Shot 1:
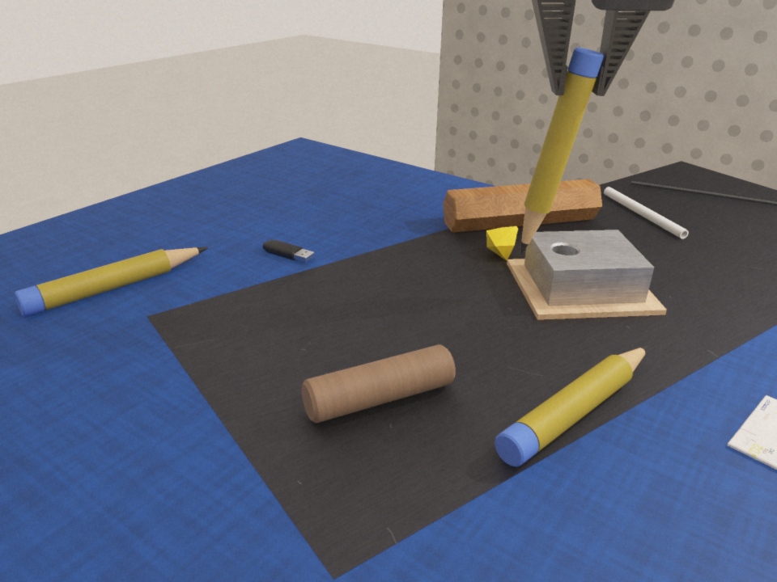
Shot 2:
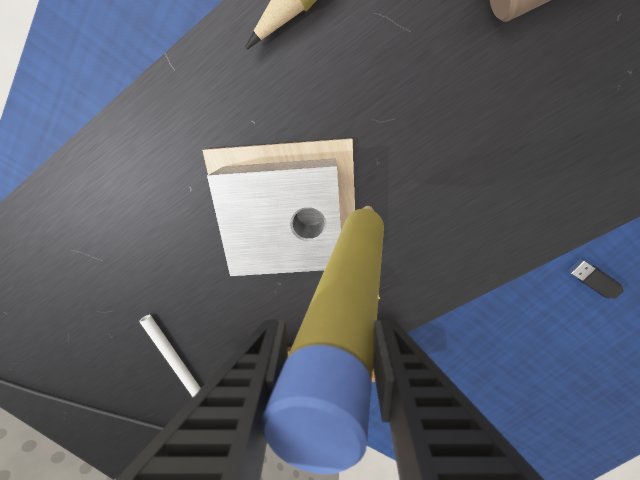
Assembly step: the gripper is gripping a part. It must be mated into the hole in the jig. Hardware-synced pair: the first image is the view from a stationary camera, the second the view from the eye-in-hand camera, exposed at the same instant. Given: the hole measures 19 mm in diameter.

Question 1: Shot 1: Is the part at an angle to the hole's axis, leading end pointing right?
no

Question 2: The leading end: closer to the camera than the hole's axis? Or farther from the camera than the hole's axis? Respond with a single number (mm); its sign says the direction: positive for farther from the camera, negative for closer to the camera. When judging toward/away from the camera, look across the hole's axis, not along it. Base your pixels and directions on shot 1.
-21.7

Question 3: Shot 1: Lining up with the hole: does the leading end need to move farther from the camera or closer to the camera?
farther
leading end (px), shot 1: (521,253)
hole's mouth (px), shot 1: (565,248)
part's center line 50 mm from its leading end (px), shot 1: (543,188)
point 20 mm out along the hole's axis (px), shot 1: (569,224)
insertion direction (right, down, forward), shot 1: [-0.01, 0.87, 0.49]
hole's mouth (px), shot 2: (308,224)
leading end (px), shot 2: (369,206)
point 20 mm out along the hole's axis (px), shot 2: (306,237)
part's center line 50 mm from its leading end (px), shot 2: (361,238)
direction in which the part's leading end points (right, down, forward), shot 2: [0.18, -0.40, 0.90]
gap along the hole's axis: 2.5 mm
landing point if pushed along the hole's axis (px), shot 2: (368,204)
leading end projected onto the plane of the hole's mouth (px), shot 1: (521,256)

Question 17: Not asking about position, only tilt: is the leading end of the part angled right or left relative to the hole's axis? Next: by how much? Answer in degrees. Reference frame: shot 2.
right, 10°

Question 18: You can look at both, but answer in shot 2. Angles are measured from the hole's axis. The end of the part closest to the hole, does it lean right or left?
It leans right.
